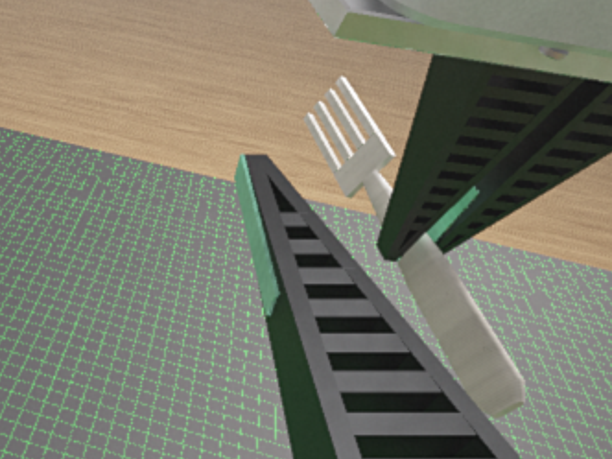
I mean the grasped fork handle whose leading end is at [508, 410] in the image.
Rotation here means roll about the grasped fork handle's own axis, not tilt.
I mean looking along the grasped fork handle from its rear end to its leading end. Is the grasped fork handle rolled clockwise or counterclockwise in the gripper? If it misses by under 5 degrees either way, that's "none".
Counterclockwise
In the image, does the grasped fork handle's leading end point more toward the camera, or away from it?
Toward
